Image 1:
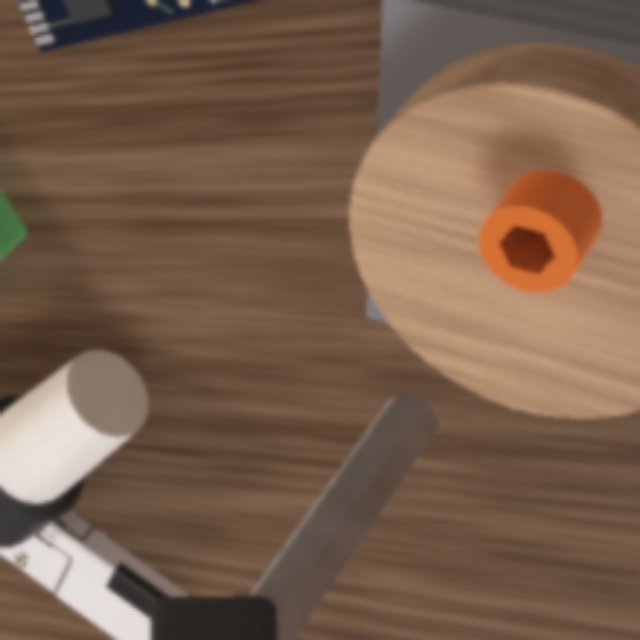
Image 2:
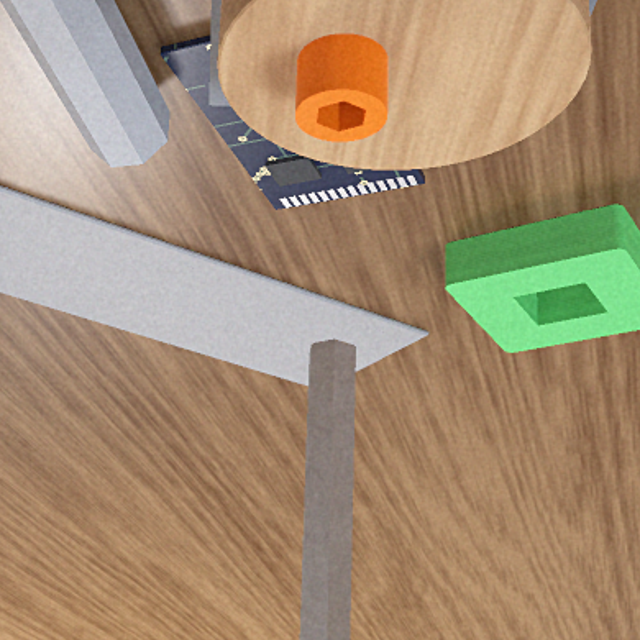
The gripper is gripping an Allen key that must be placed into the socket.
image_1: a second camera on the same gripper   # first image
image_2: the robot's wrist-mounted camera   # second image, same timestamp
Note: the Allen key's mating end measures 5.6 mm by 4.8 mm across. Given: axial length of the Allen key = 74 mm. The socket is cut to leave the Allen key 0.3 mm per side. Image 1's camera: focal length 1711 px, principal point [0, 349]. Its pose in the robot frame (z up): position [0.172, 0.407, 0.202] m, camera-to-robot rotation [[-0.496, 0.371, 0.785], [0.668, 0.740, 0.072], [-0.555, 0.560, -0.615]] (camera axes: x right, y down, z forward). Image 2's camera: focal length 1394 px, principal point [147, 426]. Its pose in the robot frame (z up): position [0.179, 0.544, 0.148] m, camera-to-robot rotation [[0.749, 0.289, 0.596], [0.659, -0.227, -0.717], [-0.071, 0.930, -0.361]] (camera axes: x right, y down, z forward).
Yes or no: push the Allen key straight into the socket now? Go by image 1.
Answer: Yes. It's lined up and straight, so guide it straight in.
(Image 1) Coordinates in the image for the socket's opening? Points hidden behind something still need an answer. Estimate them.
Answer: [527, 250]
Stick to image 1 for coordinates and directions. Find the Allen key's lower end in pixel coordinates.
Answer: [413, 412]
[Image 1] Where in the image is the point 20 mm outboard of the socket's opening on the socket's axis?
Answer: [453, 356]
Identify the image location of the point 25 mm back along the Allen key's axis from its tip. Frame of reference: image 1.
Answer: [295, 581]
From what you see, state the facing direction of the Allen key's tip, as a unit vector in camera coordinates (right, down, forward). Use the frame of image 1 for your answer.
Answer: [0.55, -0.56, 0.62]
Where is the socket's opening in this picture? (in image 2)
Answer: [341, 116]
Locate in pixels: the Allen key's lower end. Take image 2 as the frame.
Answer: [332, 348]
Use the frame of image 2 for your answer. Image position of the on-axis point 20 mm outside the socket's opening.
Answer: [337, 268]
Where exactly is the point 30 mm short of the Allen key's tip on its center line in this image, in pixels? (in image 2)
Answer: [325, 616]
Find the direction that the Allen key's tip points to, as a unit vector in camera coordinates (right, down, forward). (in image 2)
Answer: [0.07, -0.93, 0.36]
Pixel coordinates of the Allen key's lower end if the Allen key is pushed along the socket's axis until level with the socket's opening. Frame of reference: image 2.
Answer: [338, 116]
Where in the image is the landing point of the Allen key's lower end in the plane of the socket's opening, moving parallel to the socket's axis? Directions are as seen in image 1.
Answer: [528, 247]
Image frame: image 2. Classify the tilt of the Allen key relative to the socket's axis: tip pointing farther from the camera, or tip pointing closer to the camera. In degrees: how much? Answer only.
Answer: 0°
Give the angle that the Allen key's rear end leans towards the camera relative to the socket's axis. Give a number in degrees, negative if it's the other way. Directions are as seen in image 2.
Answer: 0
